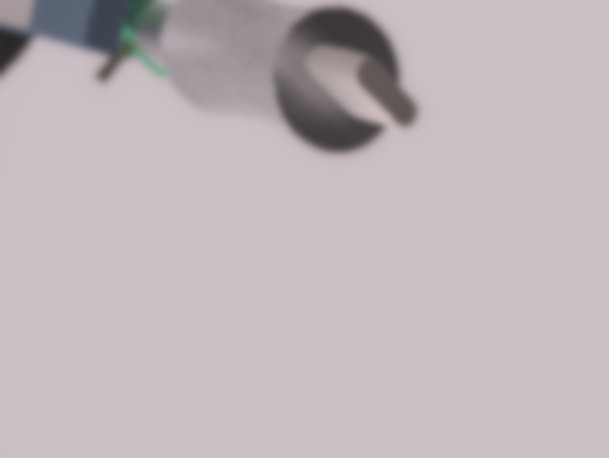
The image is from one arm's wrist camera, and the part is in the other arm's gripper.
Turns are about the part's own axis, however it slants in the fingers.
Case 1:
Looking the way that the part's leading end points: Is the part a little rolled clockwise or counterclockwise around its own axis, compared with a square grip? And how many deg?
27° counterclockwise
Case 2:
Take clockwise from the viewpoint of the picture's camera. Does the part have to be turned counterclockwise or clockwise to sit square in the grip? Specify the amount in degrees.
27° counterclockwise
